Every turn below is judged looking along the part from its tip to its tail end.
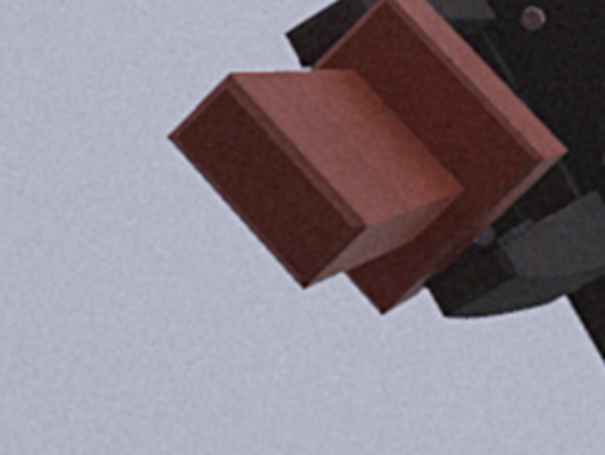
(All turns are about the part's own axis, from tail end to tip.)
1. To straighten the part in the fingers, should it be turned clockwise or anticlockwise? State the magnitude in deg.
13 degrees clockwise
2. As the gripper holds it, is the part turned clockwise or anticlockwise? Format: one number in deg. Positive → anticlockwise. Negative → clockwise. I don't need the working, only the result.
13
